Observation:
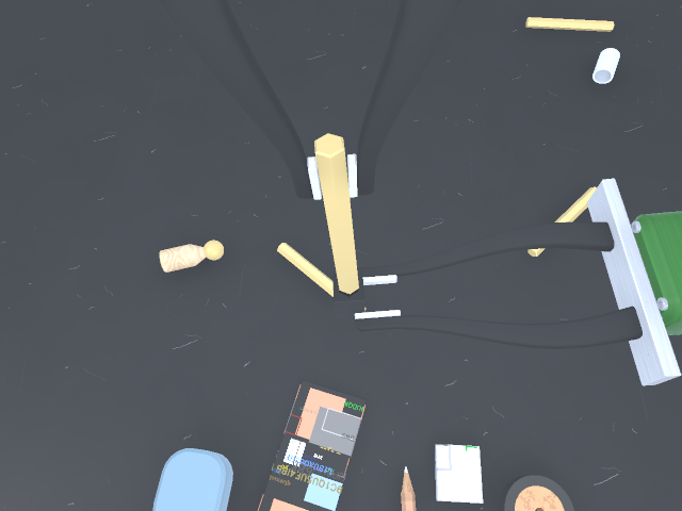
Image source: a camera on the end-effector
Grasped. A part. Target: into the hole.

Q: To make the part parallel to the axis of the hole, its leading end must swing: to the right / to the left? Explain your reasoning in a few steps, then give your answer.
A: Leading end at (348,284)
50 mm back along its center line: (338,213)
If it were straight, that would be at (344,228)
The difference has a component of 4.9 px to the left
At about 3.08 px/mm, that's 4.9 / 3.08 = 1.6 mm
Its tail end leans asin(1.6 / 50) = 2° that way, so its leading end points to the right
Final answer: Left
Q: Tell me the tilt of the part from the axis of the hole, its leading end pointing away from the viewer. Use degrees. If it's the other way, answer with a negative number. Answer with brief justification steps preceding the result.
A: If it were straight, the part would be seen about 21° from end-on
It's seen about 28° from end-on
Its tail end leans 28 - 21 = 7° away from the viewer, so its leading end points toward the viewer
Final answer: -7
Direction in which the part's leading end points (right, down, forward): [0.08, 0.52, 0.85]
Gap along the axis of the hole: 1.0 mm
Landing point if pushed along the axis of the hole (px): (348,285)
